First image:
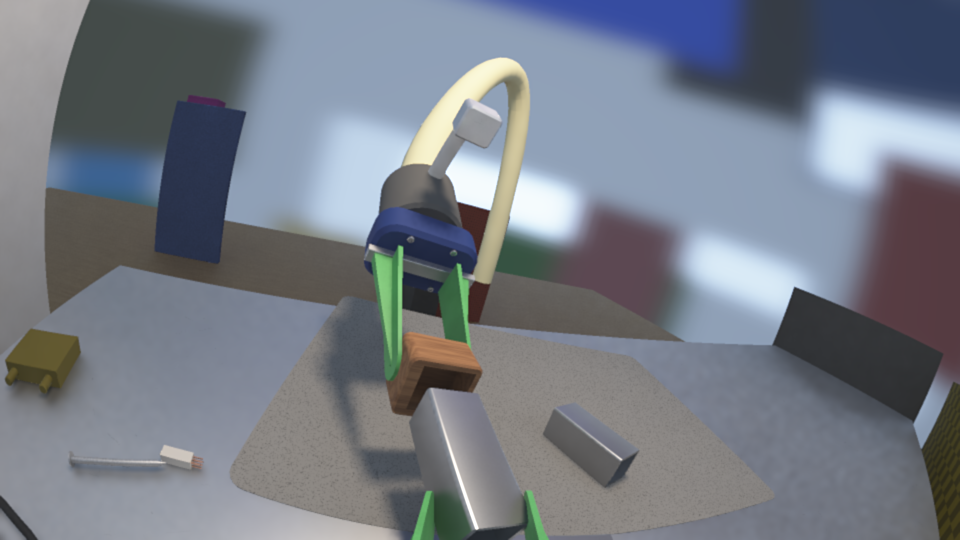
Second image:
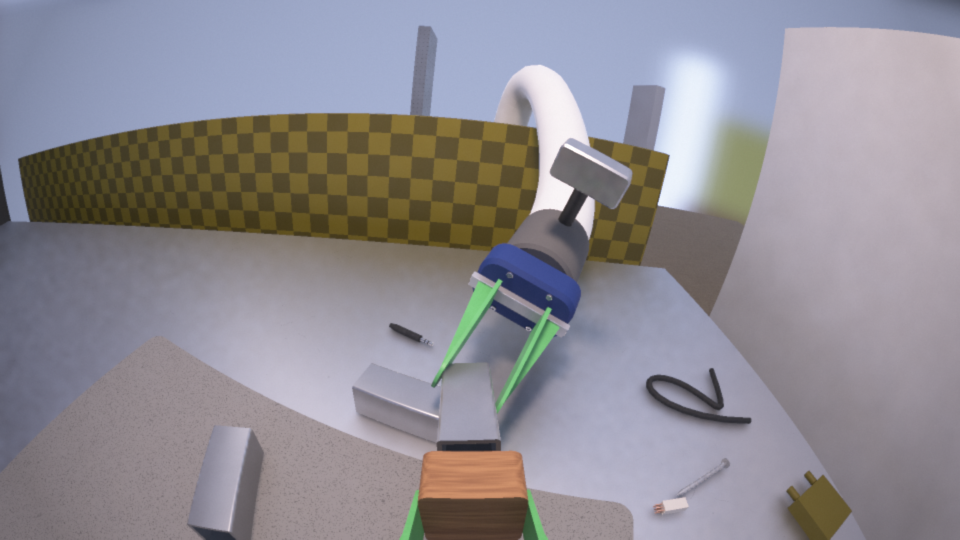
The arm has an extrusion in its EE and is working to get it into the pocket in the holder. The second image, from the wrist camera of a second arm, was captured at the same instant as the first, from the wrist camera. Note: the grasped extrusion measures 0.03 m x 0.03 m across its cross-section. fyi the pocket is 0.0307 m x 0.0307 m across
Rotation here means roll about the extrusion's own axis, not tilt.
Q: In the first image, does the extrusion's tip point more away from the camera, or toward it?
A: away
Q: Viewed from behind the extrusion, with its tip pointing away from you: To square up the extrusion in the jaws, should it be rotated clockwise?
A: no
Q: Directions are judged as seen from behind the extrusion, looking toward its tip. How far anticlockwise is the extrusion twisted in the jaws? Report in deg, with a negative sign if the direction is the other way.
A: -28
